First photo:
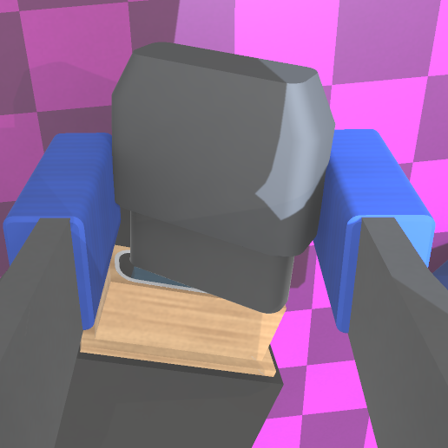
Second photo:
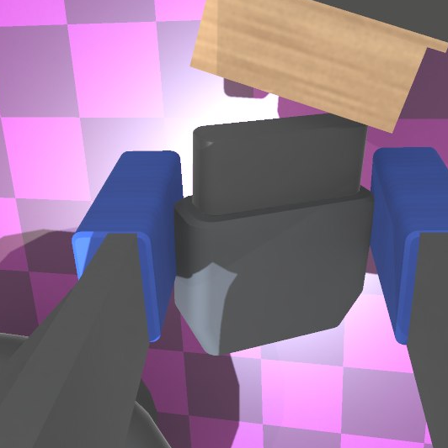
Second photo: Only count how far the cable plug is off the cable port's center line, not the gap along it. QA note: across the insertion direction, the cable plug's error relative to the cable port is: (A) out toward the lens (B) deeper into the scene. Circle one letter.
A
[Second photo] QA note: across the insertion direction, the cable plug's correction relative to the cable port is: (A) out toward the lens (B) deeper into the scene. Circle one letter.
B
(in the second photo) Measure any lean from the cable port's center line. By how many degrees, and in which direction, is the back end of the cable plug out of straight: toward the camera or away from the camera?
2.6°, away from the camera
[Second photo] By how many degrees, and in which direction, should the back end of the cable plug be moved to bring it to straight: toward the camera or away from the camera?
2.6°, toward the camera
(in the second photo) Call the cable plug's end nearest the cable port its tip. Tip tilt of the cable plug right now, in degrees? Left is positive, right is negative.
+13.3°
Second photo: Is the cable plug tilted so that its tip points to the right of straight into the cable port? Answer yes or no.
no
